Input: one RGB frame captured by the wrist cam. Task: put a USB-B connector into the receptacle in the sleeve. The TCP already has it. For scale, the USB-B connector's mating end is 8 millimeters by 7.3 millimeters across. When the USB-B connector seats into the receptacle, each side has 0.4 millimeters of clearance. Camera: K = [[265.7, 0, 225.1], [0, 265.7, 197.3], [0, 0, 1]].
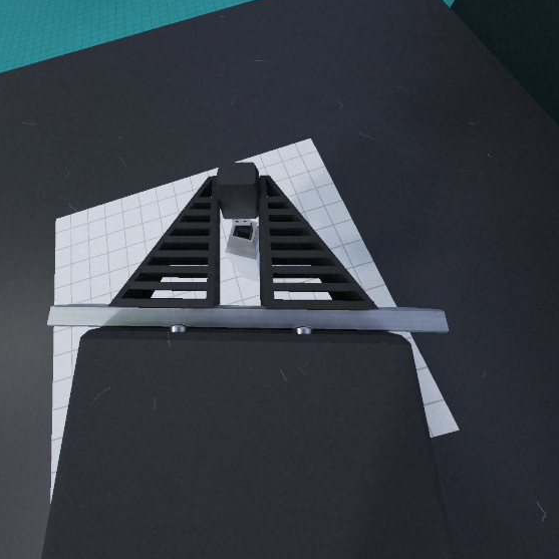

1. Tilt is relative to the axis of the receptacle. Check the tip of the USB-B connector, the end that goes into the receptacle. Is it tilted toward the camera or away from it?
Toward the camera

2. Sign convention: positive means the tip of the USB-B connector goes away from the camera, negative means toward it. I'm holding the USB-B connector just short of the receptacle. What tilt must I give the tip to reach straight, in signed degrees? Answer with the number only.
3

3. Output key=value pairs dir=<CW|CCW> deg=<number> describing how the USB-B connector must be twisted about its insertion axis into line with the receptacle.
dir=CW deg=14

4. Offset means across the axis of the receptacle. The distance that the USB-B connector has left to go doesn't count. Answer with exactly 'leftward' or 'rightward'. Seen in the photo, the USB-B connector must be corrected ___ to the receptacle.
rightward
